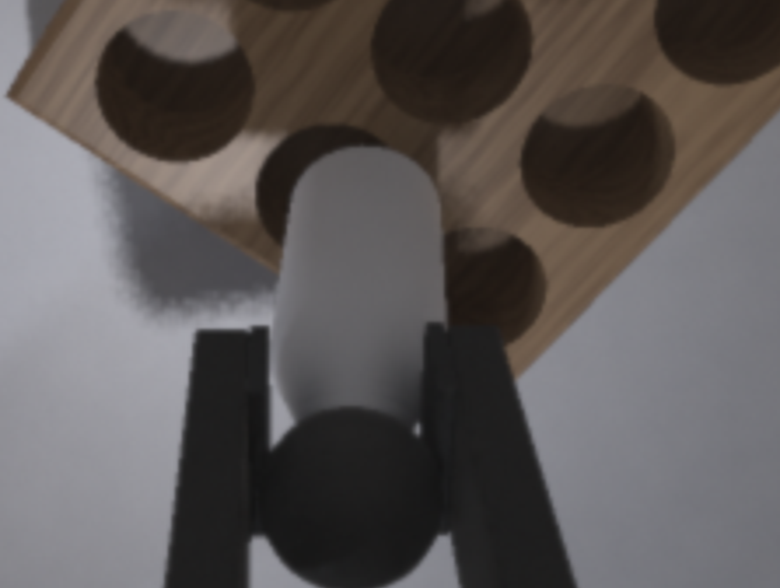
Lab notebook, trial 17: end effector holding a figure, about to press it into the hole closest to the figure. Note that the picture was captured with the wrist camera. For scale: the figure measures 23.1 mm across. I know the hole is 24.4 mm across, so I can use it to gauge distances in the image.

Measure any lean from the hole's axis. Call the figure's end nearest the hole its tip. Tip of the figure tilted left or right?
Right

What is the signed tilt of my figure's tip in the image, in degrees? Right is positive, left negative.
5.2°

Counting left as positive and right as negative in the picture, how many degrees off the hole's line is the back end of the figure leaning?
5.2°

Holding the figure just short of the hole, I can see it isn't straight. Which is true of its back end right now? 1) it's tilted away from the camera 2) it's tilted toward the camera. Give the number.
1

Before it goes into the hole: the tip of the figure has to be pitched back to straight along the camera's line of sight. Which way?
Away from the lens

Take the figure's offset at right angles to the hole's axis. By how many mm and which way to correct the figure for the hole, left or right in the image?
5.1 mm left

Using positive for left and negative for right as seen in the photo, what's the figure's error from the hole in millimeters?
-5.1 mm

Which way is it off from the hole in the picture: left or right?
Right
